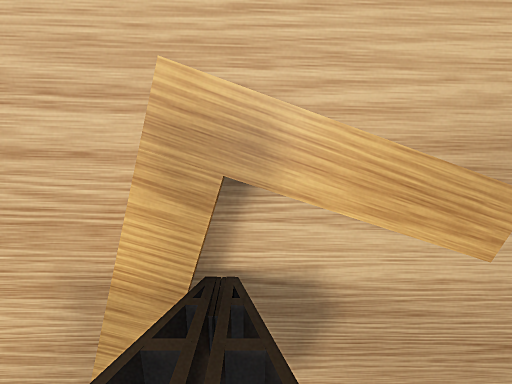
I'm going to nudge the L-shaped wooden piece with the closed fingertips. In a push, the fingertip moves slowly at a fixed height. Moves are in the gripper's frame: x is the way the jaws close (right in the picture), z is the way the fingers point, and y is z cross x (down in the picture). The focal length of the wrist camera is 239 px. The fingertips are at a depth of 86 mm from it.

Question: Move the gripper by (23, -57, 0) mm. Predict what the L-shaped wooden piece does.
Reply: It slides along with almost no turn.

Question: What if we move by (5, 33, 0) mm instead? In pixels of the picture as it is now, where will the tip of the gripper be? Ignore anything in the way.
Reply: (235, 365)

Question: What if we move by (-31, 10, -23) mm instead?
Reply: (98, 381)

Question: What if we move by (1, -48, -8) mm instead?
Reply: (219, 162)
